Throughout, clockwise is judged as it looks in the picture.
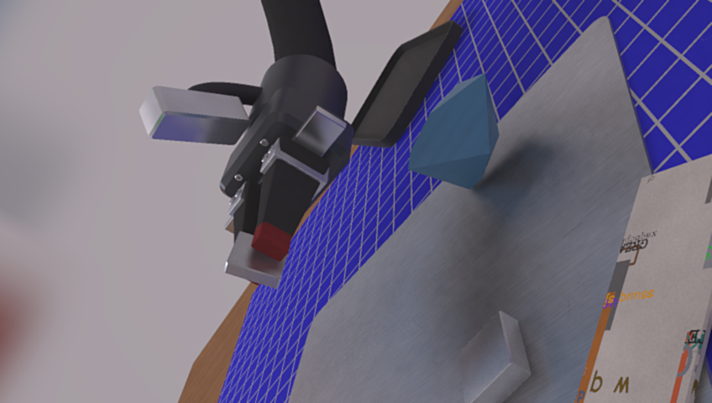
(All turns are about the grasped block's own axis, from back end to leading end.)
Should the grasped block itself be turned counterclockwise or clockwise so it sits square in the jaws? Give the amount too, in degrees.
clockwise, 18°
